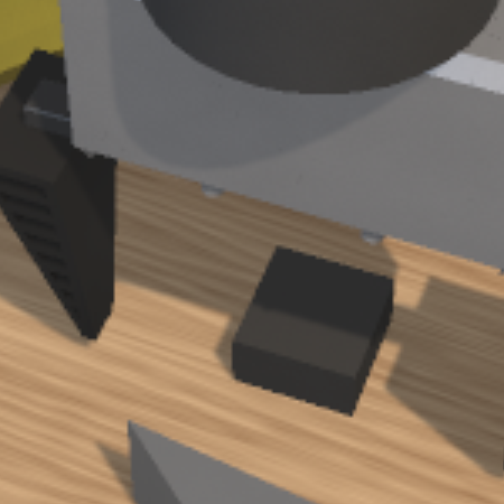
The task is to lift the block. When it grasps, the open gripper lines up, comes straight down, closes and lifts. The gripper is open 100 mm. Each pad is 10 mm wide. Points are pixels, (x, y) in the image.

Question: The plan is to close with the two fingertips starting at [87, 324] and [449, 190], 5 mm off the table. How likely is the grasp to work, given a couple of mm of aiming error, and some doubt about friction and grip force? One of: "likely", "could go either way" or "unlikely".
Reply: unlikely
